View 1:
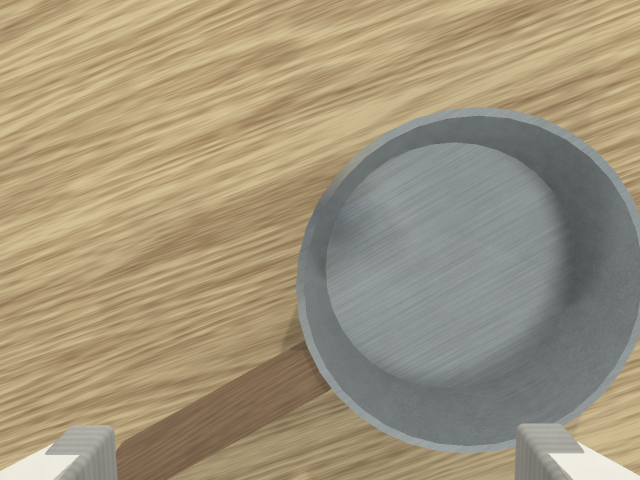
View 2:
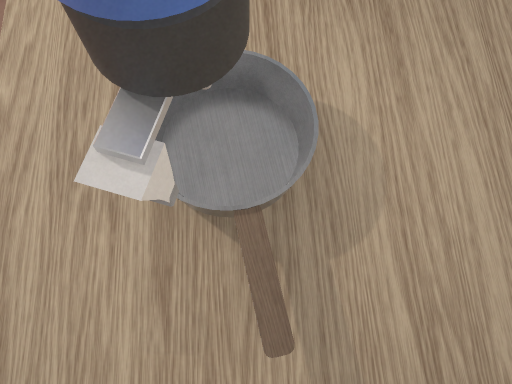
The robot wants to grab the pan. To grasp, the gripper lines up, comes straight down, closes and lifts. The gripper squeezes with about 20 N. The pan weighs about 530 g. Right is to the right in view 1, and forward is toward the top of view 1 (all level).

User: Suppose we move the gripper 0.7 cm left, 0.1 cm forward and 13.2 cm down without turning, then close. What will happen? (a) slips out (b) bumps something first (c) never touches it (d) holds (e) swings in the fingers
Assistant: e
